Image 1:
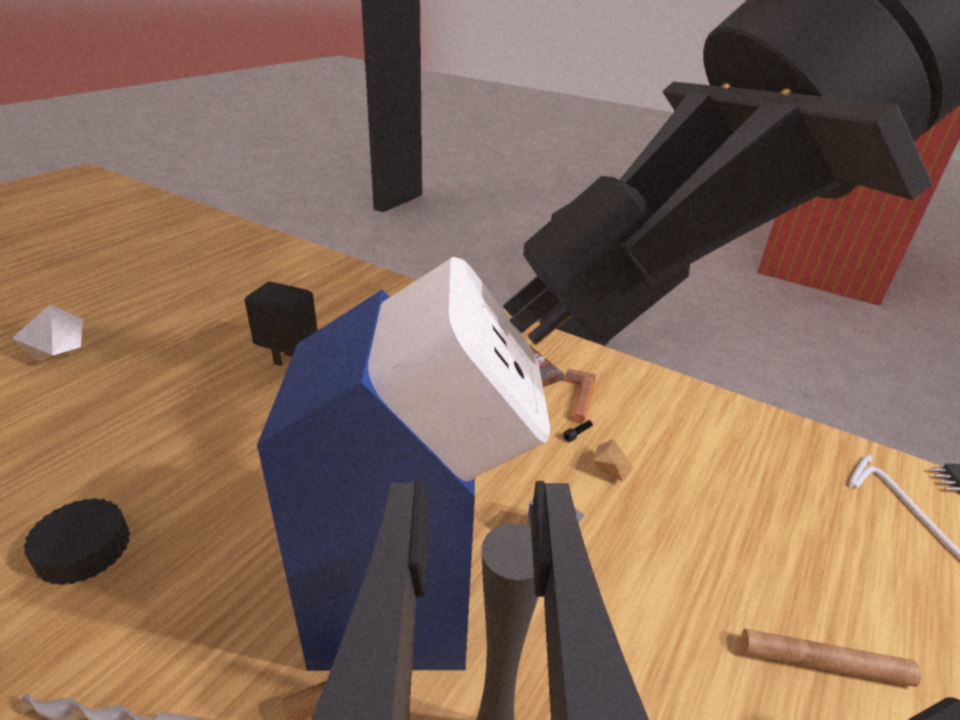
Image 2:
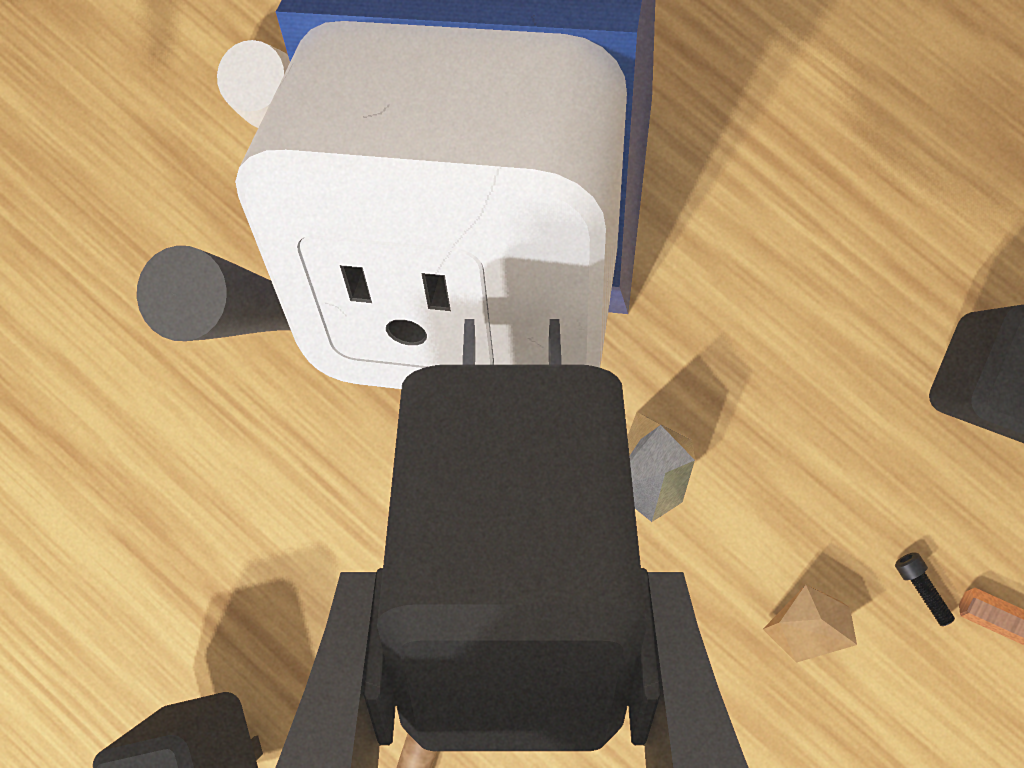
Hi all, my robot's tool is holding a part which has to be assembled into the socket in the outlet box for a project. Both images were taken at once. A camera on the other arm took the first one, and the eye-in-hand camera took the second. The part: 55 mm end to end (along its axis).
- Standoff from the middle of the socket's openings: 3.8 mm
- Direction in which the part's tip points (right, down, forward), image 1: [-0.75, 0.63, 0.20]
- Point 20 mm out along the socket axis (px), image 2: (368, 415)
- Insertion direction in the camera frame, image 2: [0.17, -0.81, 0.56]
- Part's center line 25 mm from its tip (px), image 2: (512, 487)

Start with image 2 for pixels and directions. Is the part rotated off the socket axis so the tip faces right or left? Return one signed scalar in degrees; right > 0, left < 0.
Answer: -8

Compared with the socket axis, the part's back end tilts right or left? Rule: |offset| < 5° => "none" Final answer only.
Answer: Right
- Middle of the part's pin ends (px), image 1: (520, 329)
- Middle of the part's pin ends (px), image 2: (512, 354)

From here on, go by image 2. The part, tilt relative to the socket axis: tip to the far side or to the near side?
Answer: Far side

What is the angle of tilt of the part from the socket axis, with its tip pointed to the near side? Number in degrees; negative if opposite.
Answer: -8
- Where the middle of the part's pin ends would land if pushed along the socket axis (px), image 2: (516, 335)
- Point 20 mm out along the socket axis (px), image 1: (564, 326)
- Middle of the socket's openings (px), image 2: (401, 309)
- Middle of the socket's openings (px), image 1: (509, 357)
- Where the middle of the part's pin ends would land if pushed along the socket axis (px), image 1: (511, 334)

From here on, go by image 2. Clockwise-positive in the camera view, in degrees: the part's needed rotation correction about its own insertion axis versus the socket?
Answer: -2°

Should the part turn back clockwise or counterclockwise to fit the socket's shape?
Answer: counterclockwise
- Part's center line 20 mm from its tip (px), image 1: (566, 291)

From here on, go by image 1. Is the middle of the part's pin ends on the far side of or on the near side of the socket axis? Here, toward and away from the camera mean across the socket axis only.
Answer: Far side

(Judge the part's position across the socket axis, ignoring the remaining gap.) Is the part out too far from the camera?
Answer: Yes

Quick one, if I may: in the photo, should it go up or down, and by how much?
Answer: Down, 6.2 mm

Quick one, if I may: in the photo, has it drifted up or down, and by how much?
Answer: Up, 6.2 mm
